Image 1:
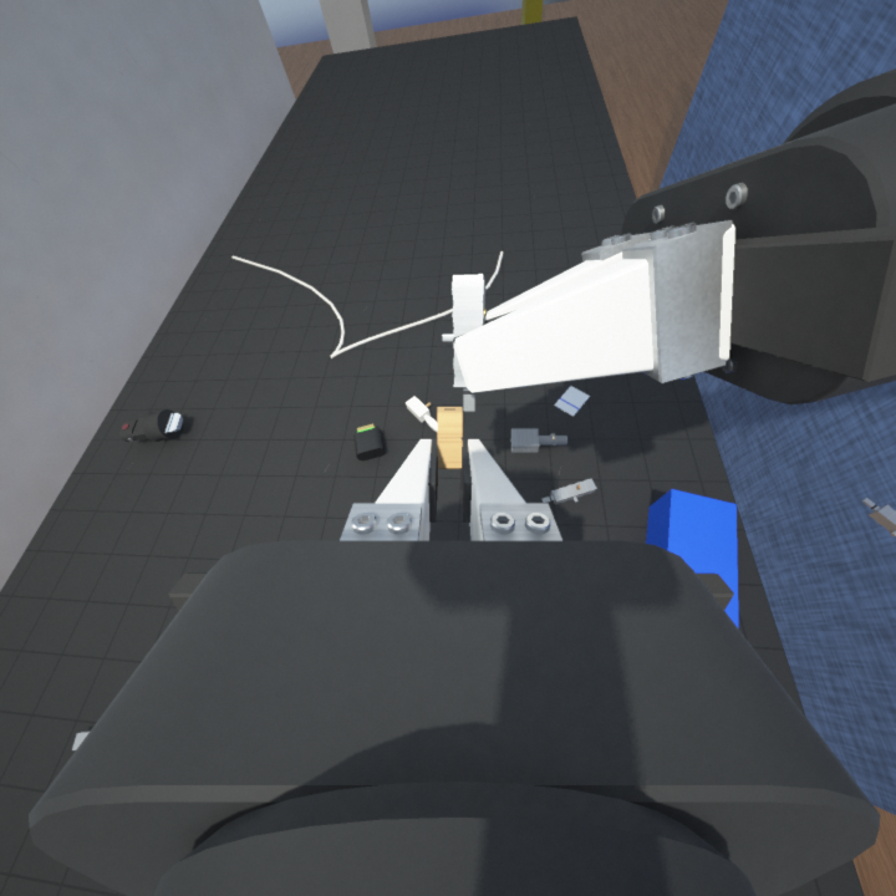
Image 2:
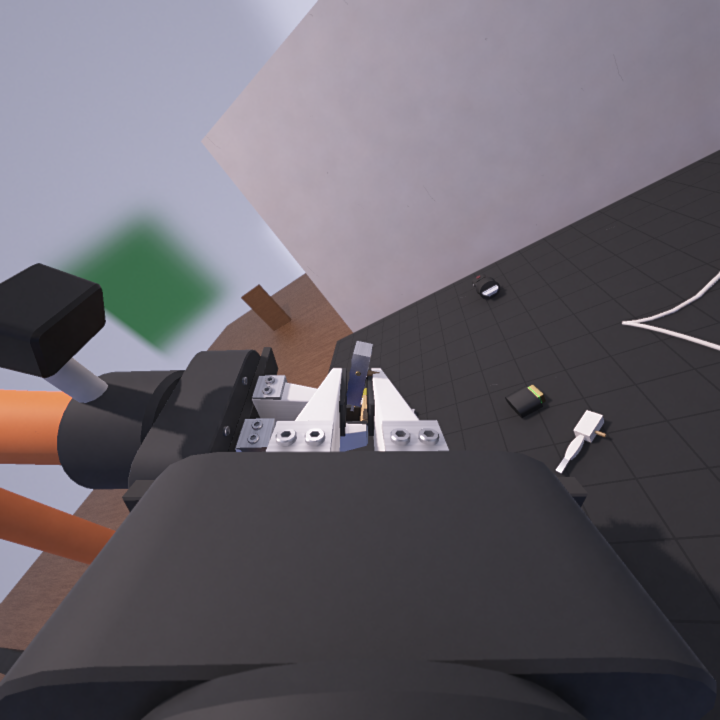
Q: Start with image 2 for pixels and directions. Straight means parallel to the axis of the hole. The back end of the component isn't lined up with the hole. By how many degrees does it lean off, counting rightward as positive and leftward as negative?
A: +3.4°
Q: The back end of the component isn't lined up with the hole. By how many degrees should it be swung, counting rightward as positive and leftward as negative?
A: -3.4°
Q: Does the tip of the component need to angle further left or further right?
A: Further right
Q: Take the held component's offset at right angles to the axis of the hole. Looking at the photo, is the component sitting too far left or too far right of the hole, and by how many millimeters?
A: Too far left, 8.8 mm
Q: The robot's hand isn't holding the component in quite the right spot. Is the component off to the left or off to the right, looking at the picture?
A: It's off to the left.
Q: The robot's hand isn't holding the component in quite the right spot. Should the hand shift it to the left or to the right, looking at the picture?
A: It should shift it to the right.
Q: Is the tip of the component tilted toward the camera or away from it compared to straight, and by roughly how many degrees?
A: Toward the camera, 1.7°
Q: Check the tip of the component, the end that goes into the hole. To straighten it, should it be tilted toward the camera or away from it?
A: Away from it
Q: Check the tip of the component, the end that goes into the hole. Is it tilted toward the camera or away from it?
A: Toward the camera
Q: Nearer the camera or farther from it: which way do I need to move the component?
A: Farther from it.
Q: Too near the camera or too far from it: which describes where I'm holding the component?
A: Too near the camera.
